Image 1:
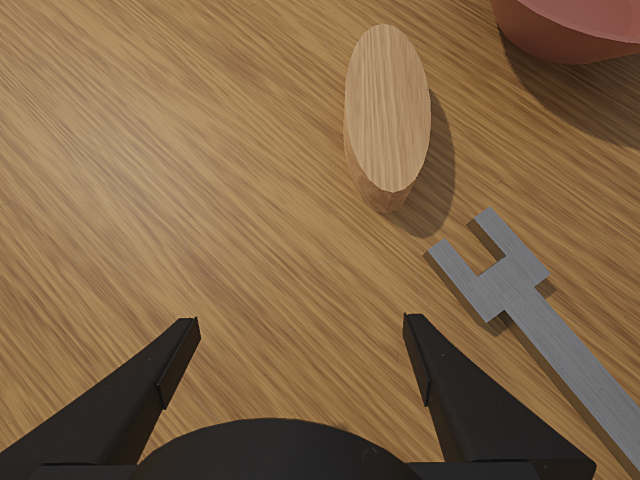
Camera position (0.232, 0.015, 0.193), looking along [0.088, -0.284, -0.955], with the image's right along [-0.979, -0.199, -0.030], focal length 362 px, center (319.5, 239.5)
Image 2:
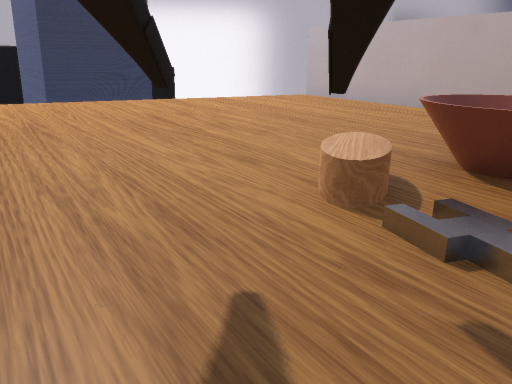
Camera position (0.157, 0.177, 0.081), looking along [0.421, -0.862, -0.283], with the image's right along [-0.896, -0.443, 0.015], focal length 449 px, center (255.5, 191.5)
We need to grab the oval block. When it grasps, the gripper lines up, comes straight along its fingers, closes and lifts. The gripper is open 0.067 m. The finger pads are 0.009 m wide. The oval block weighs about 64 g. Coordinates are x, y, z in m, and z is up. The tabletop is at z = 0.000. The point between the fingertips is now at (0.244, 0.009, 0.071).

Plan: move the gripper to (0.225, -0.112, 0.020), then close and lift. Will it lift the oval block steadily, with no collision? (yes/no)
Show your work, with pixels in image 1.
Open fingertips: (327, 123) and (448, 119)
Their height above the table: 0.020 m
Way in: clear.
The fingers overlap it by 0.015 m from their tips.
Width at the pads: 0.044 m
Once gripped, the pads press on it head-on.
Weight: about 64 g
Center of mass: (383, 117)
The pads can hold that.
Answer: yes
